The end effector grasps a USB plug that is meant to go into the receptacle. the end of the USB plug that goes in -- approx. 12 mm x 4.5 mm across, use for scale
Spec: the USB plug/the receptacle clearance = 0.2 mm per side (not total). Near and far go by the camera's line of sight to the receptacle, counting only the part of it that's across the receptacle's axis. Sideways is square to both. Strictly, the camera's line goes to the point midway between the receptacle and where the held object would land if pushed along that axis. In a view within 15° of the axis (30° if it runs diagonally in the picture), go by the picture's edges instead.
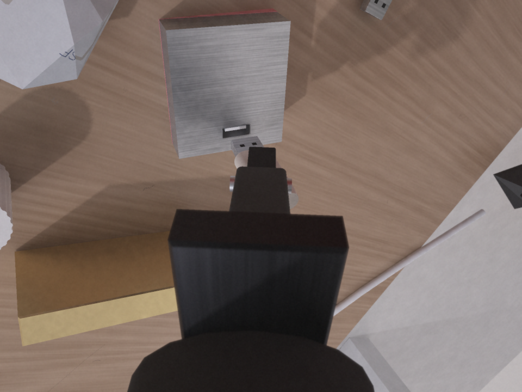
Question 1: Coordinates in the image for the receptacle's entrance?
(236,131)
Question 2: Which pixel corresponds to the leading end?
(244,142)
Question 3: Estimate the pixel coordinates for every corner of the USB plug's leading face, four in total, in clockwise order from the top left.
(230,139), (257,135), (256,144), (230,148)
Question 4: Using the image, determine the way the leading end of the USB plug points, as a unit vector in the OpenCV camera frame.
[-0.33, -0.63, 0.70]
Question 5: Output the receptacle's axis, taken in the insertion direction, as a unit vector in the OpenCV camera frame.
[-0.35, -0.58, 0.73]
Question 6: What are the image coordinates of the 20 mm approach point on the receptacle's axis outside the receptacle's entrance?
(251,154)
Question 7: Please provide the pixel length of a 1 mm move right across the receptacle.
2.3
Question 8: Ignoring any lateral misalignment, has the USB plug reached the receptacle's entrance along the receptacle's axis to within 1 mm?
No
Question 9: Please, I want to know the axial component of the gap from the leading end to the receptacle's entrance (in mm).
4.8 mm
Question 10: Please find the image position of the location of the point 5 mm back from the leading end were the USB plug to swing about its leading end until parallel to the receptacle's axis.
(247,147)
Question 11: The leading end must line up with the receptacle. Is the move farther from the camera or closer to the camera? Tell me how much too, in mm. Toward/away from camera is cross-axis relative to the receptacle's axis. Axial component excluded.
Closer, 3.7 mm
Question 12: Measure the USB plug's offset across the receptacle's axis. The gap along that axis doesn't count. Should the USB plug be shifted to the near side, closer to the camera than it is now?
Yes
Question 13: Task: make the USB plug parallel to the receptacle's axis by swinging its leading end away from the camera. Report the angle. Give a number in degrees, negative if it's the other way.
2
